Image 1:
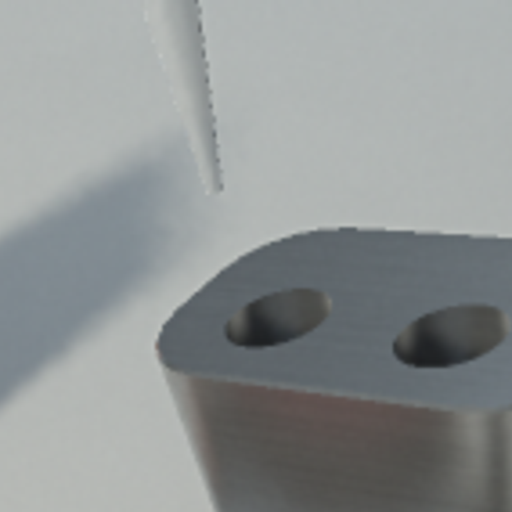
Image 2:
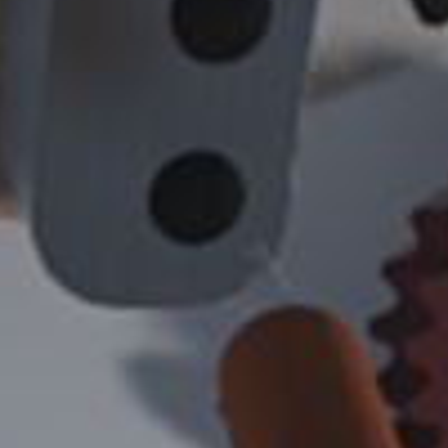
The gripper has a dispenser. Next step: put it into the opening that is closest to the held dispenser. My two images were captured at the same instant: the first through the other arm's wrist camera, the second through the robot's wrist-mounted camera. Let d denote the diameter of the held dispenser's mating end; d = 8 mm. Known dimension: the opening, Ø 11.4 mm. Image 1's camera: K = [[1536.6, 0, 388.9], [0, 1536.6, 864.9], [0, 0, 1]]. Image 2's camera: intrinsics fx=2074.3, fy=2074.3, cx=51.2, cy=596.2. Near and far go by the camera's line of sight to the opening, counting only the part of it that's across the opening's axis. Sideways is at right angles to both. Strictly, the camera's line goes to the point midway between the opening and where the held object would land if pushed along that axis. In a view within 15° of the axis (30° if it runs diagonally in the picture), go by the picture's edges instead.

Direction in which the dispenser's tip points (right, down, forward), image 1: [0.17, 0.75, 0.64]
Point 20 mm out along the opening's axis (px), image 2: x=235, y=265
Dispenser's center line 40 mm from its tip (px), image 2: x=303, y=414
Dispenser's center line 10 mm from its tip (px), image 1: x=187, y=76

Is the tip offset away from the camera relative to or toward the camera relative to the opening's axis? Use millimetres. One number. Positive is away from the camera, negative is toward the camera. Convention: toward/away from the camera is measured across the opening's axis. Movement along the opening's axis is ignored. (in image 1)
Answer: -2

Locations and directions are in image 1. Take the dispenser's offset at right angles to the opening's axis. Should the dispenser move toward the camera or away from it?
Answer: away
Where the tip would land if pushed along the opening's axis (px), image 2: x=225, y=199
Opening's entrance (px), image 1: x=278, y=317

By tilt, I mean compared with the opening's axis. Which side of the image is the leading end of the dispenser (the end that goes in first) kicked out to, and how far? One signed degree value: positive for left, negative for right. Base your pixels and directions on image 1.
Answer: 4°
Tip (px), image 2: x=254, y=247
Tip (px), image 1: x=214, y=191

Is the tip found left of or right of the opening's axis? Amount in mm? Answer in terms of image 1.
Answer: Left, 2 mm

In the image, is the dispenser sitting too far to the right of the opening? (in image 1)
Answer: No

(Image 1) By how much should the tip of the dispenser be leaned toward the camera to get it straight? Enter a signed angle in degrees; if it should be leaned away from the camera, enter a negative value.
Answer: -5°

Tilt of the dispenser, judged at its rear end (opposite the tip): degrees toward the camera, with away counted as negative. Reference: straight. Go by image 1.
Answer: -5°
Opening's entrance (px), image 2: x=196, y=198
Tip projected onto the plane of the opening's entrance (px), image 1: x=259, y=334
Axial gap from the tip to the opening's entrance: 15 mm
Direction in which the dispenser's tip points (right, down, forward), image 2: [-0.03, -0.52, 0.85]

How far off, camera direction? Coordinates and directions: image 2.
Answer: 2 mm too far from the camera.
